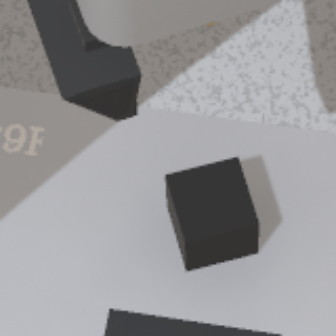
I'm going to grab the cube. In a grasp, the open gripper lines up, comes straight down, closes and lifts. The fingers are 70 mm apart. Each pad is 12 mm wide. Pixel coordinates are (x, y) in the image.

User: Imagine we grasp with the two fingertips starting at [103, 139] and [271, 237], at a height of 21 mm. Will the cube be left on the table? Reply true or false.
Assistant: false
